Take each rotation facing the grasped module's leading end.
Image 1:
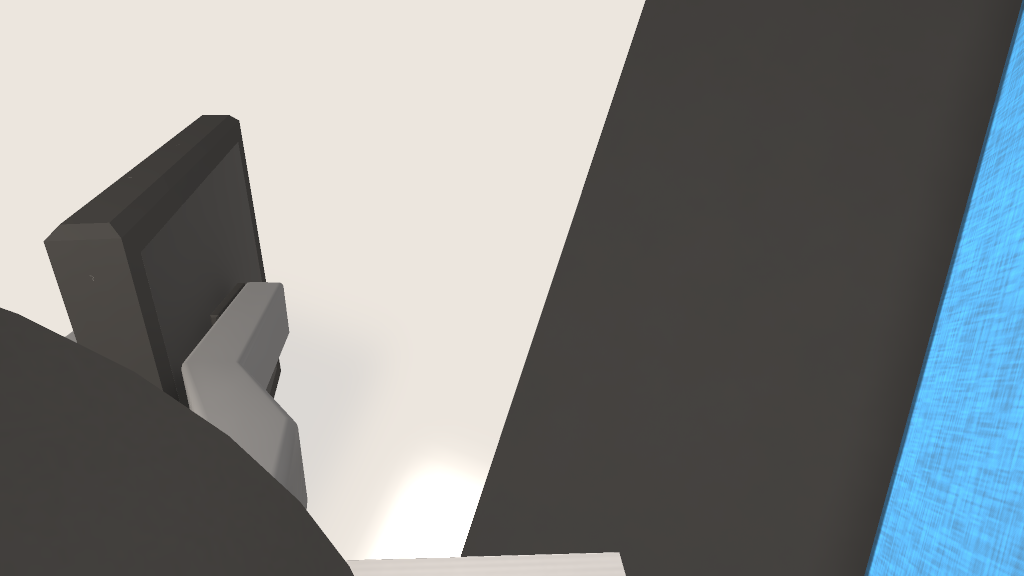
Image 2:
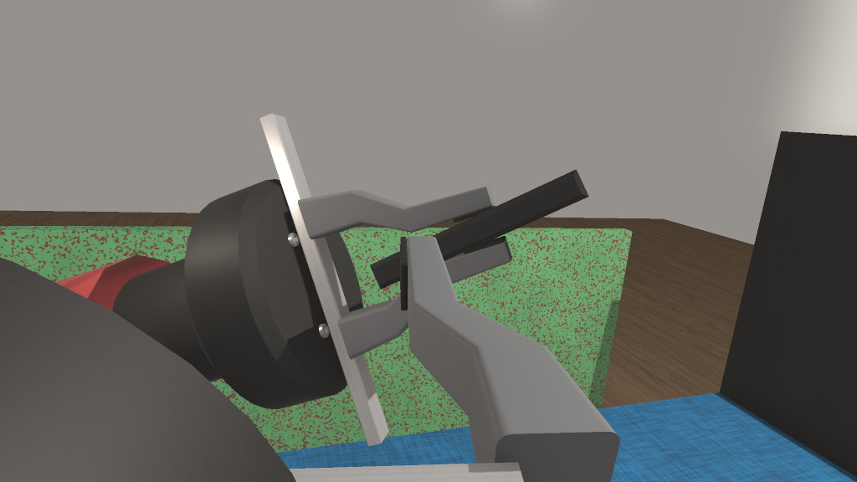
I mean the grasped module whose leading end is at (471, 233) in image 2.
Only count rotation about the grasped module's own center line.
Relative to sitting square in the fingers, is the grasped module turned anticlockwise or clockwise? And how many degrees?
7 degrees anticlockwise
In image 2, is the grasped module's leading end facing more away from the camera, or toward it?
toward
